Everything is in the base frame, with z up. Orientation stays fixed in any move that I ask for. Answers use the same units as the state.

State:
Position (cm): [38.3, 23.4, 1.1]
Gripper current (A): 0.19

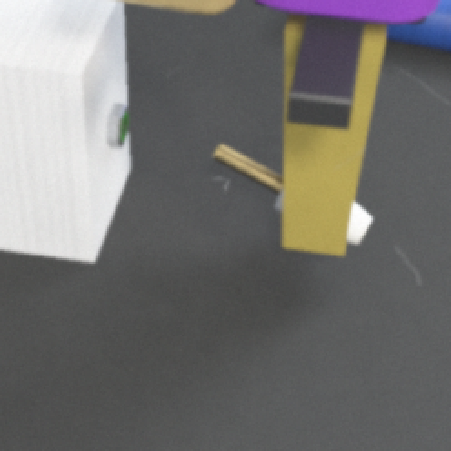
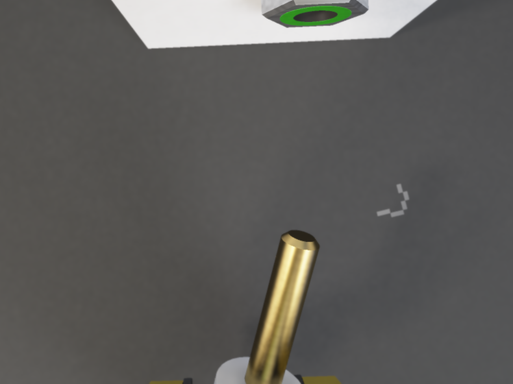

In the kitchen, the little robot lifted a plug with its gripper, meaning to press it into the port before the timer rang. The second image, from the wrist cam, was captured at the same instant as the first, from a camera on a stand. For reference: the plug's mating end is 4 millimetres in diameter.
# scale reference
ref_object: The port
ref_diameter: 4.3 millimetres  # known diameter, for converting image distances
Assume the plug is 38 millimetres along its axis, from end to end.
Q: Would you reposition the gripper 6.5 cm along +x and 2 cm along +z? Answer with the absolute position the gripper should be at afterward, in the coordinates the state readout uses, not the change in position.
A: [44.8, 23.4, 3.1]
